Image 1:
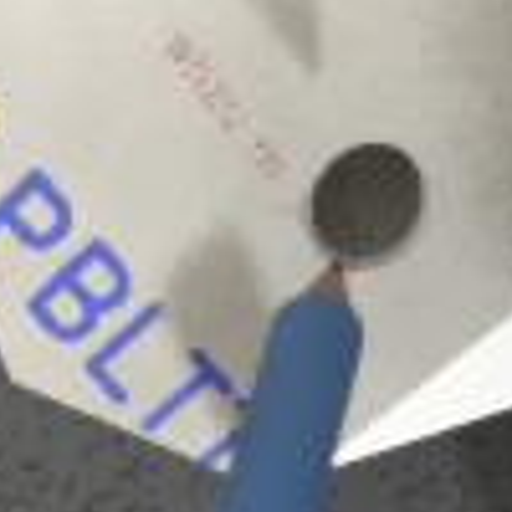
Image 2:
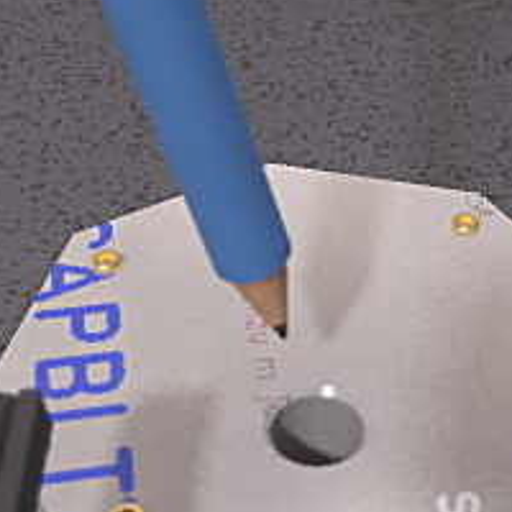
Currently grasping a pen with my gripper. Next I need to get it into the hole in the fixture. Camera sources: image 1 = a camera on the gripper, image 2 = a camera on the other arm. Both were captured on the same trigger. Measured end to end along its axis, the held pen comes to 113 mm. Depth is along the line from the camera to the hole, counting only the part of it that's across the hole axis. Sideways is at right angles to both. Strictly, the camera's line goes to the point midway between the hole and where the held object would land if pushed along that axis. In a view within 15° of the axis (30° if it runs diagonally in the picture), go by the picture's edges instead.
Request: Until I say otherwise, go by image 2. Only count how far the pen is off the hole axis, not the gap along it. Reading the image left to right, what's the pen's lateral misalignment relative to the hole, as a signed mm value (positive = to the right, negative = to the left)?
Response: -3.6 mm
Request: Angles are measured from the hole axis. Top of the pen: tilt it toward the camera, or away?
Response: Toward
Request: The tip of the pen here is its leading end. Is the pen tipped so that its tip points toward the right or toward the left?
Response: Its tip points toward the right.
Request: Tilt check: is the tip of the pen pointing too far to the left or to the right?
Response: right
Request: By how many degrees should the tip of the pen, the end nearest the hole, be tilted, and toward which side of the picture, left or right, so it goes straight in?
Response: 15° to the left
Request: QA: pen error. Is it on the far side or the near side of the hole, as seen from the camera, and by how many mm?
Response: Far side, 2.4 mm
